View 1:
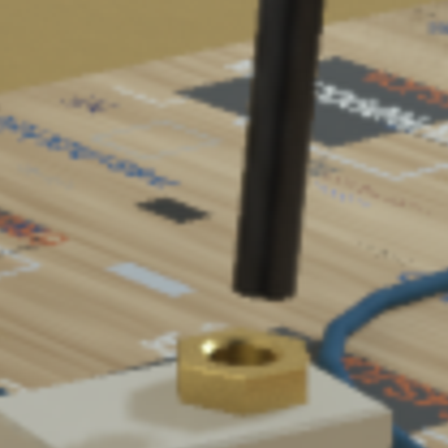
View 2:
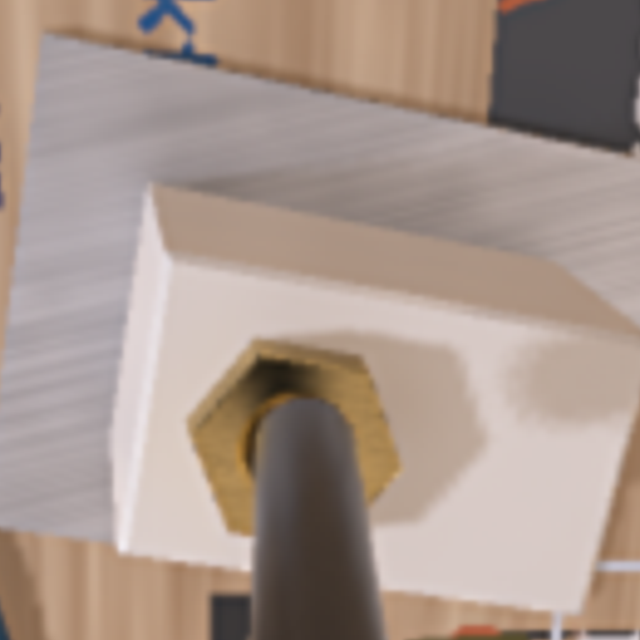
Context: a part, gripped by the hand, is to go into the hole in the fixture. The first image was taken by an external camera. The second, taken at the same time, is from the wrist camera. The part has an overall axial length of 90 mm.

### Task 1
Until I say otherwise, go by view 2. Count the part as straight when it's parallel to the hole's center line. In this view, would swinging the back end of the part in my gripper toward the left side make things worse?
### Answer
Yes

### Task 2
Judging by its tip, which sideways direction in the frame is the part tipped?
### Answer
Right

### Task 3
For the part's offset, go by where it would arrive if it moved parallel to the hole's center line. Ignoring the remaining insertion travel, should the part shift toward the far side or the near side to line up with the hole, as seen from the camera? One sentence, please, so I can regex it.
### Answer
It should shift toward the far side.

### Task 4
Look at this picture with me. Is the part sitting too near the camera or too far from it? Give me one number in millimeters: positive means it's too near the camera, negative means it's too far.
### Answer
+4.5 mm

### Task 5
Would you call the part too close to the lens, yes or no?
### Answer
Yes
